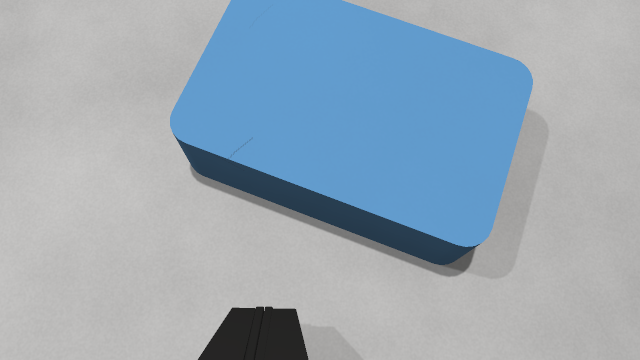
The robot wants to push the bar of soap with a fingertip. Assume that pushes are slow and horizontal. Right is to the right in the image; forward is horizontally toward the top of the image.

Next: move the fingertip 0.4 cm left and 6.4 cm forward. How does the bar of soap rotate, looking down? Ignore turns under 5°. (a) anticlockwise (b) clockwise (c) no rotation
b
